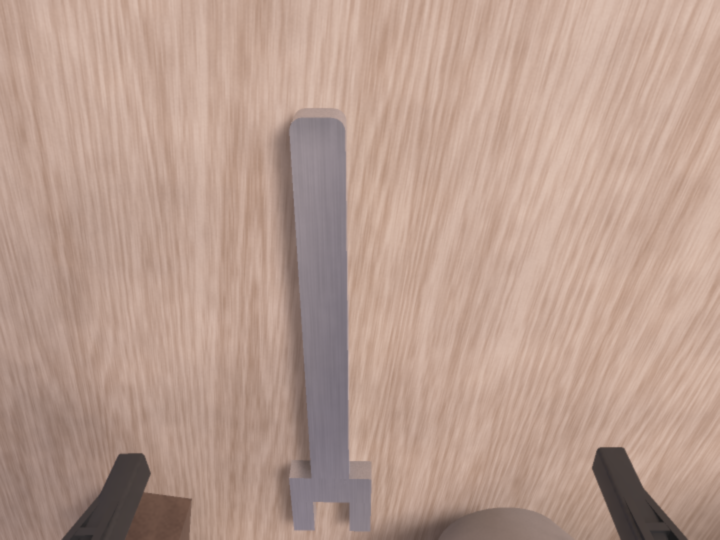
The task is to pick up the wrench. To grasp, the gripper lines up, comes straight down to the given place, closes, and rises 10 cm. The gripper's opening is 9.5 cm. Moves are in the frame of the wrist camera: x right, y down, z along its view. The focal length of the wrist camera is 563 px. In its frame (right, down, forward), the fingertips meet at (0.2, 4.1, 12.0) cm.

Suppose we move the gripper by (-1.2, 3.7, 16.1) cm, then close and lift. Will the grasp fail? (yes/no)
no

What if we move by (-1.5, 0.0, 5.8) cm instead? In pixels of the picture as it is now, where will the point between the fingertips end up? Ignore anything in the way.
(317, 398)
